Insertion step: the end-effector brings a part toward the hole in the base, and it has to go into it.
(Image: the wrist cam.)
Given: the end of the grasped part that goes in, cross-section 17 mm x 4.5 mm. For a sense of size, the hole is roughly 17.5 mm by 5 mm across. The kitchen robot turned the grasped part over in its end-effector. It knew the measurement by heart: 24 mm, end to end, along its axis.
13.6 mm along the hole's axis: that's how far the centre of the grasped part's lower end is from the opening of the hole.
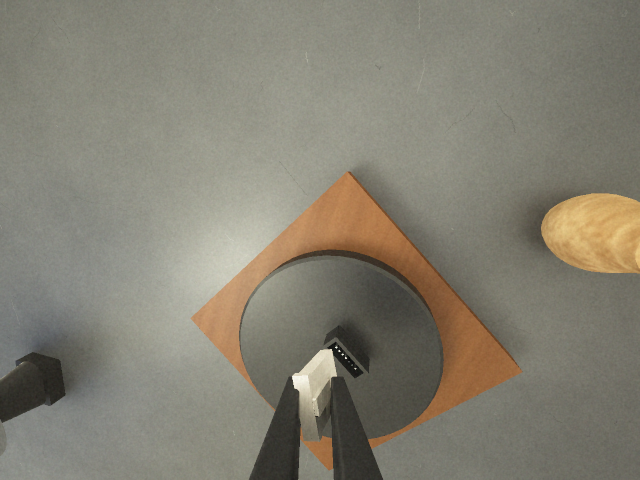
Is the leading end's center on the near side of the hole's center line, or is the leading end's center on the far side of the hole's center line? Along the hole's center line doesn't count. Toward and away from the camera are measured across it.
near side
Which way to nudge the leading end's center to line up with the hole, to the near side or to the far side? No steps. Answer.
far side
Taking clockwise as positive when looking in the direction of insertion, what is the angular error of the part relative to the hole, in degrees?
27.6°
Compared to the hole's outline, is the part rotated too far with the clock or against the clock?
with
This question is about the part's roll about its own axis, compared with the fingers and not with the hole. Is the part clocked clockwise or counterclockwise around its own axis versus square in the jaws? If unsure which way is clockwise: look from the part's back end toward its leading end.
counterclockwise
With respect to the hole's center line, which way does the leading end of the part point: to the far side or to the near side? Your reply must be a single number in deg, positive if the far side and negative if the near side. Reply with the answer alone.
+11.1
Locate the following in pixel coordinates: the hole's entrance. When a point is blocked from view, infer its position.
[345, 360]
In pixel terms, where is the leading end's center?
[330, 372]
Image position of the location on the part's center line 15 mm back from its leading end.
[316, 392]
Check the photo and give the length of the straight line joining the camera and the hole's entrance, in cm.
12.8 cm
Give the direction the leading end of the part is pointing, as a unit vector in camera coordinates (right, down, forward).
[0.35, 0.00, 0.94]
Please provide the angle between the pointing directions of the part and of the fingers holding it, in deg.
28.4
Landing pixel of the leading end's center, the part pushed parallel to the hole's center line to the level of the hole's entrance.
[336, 350]
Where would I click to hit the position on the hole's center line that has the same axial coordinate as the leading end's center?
[340, 383]
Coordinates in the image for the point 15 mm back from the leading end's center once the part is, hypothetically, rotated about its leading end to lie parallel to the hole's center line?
[322, 403]
